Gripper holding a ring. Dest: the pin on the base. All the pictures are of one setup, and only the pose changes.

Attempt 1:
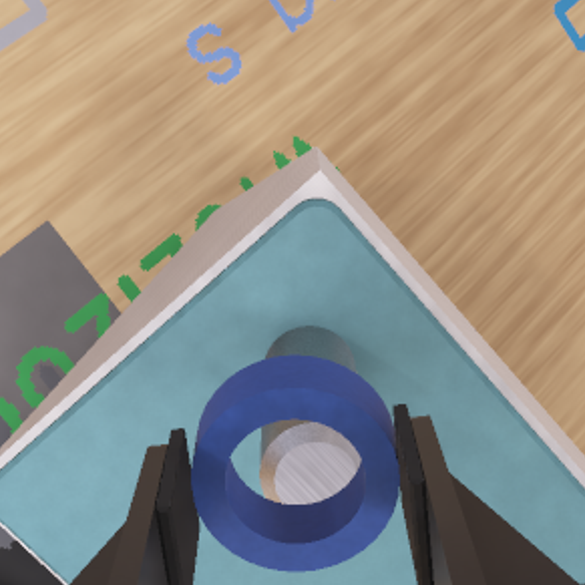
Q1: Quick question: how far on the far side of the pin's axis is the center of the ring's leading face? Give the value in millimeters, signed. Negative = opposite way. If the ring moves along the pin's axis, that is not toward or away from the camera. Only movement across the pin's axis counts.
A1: -12.3
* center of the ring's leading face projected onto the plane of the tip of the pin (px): (294, 389)

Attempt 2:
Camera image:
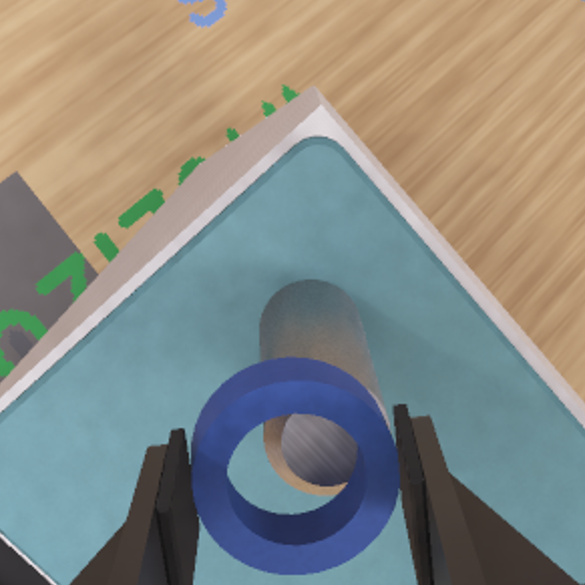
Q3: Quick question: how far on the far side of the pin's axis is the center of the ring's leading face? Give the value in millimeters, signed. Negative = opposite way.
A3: 0.3
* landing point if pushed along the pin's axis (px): (290, 450)

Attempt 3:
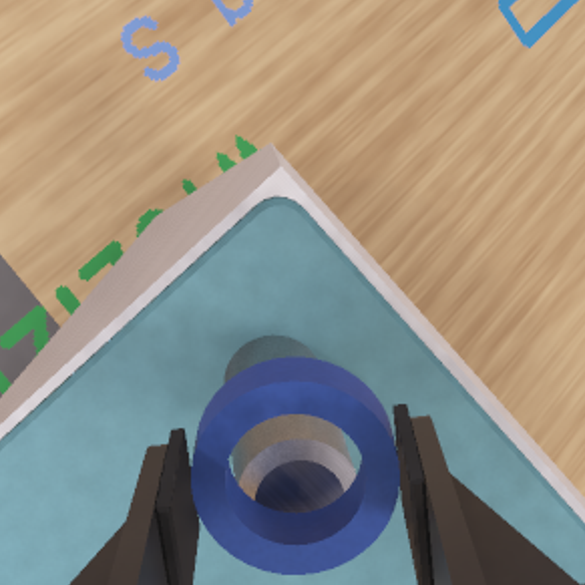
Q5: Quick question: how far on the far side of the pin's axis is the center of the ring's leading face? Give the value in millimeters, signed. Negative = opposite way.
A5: -7.5
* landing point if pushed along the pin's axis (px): (292, 442)

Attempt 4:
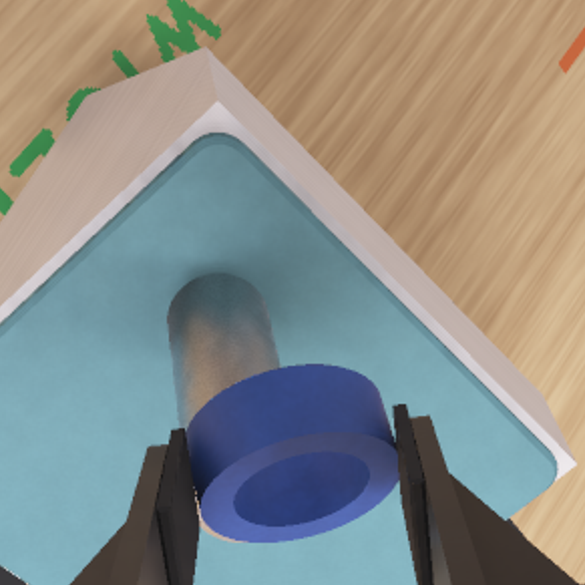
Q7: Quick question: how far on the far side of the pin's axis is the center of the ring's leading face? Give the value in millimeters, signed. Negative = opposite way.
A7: -13.4
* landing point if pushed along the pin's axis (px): (278, 400)
